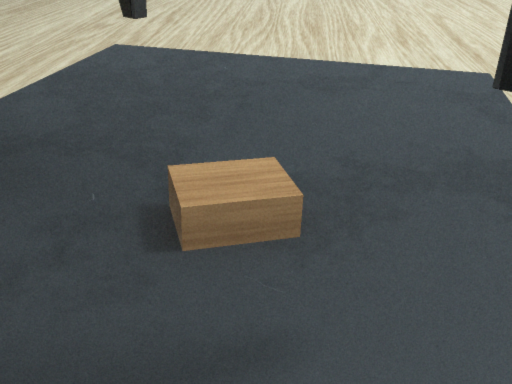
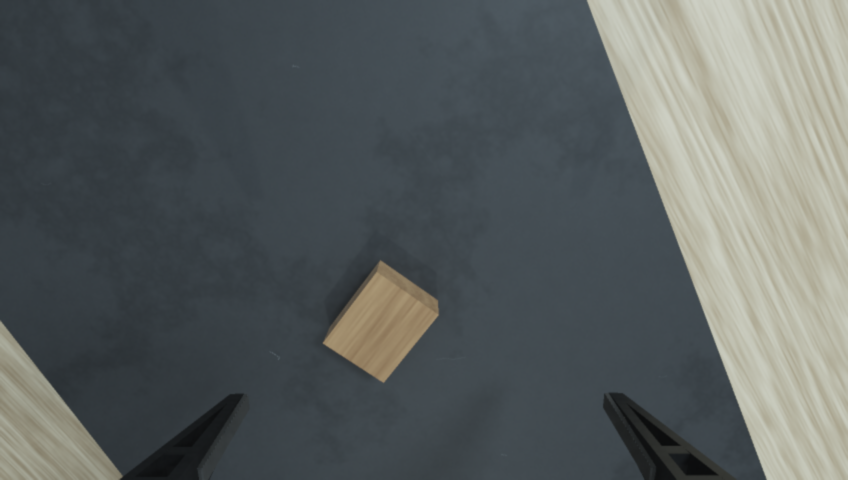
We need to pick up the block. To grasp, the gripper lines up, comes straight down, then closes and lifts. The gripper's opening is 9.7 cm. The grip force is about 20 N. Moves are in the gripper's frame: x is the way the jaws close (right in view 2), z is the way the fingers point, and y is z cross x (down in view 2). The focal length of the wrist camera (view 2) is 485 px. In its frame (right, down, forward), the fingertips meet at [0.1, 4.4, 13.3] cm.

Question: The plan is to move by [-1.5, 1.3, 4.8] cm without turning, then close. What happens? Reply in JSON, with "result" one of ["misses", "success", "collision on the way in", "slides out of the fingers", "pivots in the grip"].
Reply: {"result": "slides out of the fingers"}

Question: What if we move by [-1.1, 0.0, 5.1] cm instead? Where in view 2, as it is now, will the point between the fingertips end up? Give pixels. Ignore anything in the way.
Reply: [395, 322]
